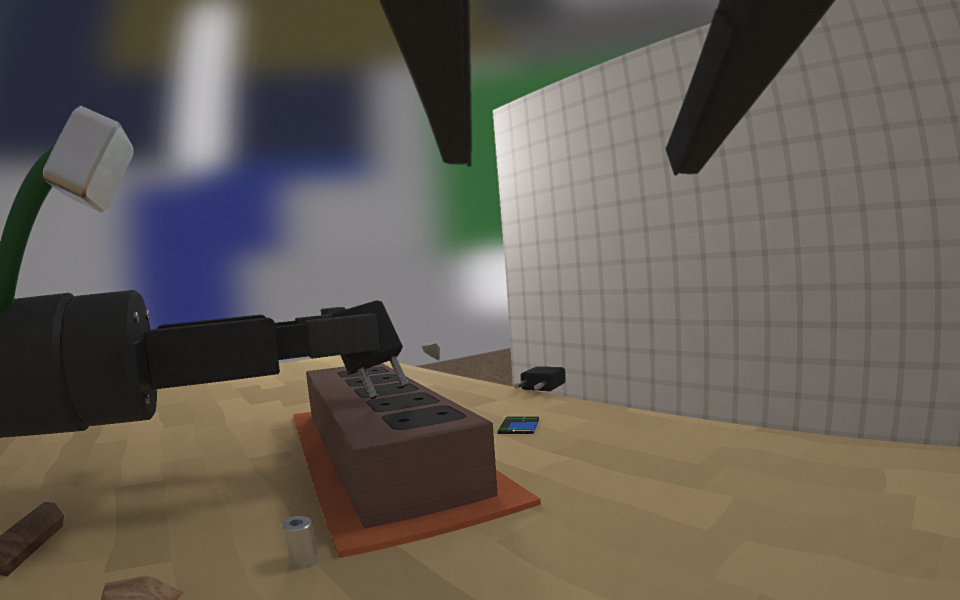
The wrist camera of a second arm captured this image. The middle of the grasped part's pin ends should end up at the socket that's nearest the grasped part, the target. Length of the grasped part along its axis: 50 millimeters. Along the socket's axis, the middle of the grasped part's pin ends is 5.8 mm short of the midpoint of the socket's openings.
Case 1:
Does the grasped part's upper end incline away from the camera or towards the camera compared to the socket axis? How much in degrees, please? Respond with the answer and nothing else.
away, 24°
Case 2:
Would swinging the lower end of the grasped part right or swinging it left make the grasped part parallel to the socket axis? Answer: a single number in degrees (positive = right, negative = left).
-19
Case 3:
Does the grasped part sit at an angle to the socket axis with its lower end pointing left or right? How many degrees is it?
right, 19°
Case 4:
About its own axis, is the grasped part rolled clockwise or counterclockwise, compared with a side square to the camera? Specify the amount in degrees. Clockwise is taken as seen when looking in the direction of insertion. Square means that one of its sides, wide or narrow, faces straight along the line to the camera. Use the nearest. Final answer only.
counterclockwise, 19°
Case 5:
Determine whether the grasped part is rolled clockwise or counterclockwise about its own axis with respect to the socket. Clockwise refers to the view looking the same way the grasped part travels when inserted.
counterclockwise
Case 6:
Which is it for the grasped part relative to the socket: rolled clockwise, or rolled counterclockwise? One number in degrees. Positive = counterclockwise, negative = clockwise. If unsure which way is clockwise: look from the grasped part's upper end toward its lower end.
5
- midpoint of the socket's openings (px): (401, 401)
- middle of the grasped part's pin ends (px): (390, 391)
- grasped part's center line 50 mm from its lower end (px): (354, 311)
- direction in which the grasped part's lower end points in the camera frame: [0.45, 0.85, -0.27]
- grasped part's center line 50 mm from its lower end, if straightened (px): (381, 298)
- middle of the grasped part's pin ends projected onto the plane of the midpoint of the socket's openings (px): (391, 402)
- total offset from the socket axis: 5.8 mm
